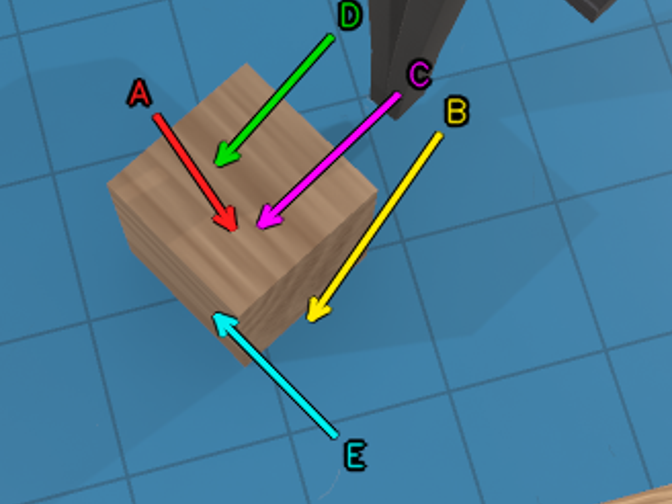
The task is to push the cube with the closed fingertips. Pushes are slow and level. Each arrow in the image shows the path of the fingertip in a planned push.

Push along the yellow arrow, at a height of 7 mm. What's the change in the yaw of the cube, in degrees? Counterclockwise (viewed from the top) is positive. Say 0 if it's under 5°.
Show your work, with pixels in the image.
The push goes from (439, 135) to (311, 317).
In the image, it goes mostly down.
The center of mass is at (245, 222). Projected to the push's height, it's at (248, 246).
The push's line passes right of the center of mass.
Pushing down, right of the center of mass, turns it clockwise.
Answer: -42
